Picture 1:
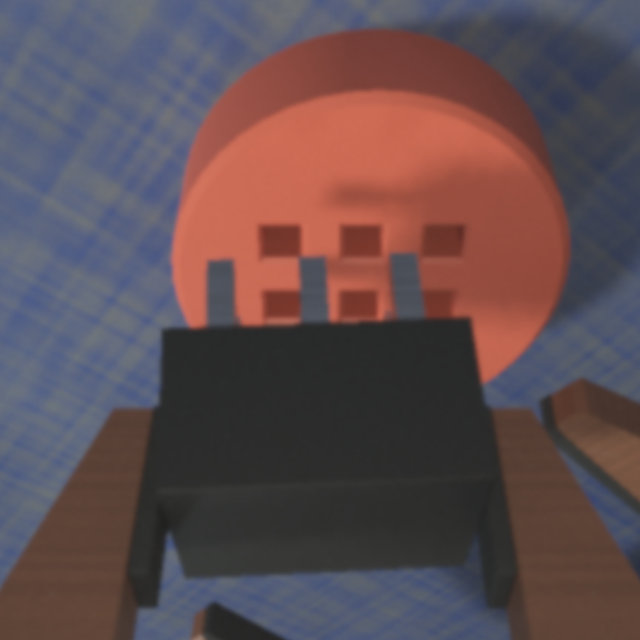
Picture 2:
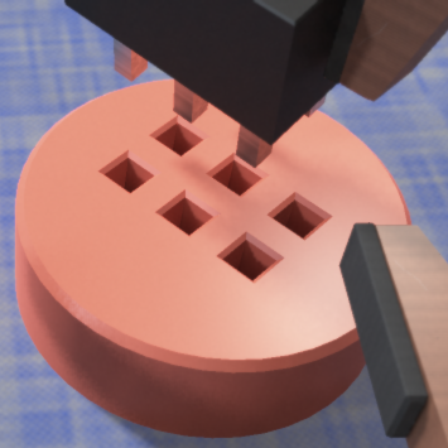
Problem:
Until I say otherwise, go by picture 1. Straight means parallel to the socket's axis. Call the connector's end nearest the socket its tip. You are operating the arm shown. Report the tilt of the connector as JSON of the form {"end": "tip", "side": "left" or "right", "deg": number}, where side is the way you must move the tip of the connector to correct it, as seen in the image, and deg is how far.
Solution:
{"end": "tip", "side": "right", "deg": 3}

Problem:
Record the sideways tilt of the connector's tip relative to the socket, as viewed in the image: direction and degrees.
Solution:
Left, 3°

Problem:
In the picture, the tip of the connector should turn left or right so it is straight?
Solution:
right

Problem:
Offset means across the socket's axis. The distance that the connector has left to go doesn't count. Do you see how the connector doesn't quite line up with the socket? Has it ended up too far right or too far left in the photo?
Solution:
It's ended up too far left.

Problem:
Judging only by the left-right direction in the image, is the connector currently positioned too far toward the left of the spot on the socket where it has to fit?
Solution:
Yes

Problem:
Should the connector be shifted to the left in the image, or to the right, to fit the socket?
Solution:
It should be shifted to the right.

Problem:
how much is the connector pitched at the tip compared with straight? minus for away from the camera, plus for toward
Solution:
+12°

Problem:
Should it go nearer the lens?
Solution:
No
